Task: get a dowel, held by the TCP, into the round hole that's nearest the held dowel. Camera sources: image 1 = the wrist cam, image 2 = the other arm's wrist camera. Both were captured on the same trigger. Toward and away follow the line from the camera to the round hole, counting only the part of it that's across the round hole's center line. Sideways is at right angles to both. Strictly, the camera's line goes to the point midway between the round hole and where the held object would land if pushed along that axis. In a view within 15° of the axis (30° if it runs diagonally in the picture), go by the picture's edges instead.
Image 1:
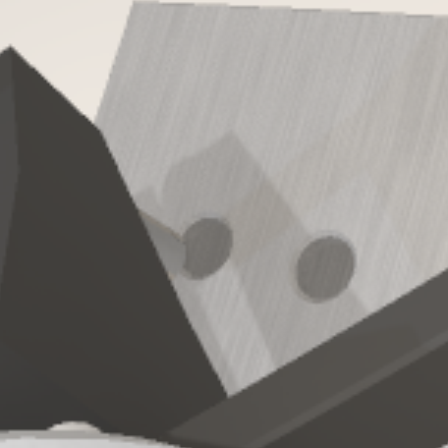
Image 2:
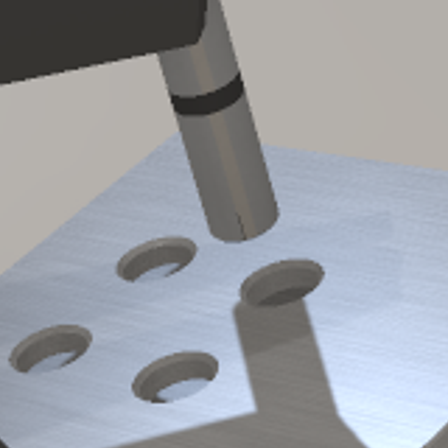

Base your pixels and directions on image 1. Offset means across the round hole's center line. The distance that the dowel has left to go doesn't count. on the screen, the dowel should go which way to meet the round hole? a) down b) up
b
